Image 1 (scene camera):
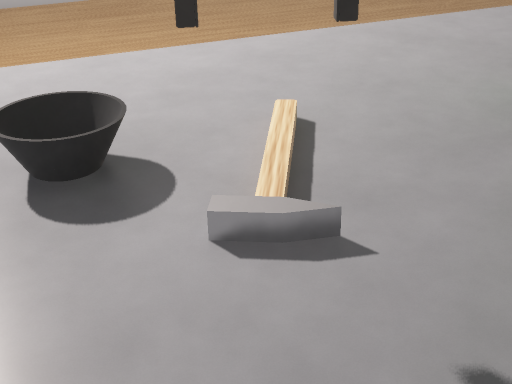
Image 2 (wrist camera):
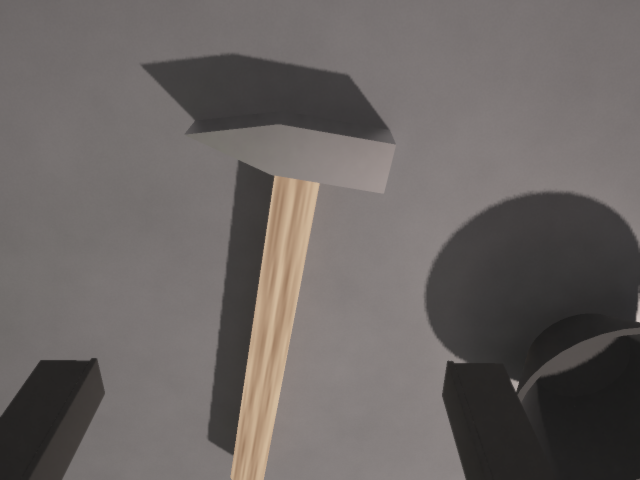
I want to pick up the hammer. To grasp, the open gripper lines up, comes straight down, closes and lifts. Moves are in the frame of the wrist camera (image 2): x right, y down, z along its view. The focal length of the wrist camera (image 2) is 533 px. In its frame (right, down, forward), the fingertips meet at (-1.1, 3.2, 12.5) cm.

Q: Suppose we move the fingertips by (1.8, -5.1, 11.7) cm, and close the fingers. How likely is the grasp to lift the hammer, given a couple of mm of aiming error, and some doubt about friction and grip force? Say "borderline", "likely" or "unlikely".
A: likely
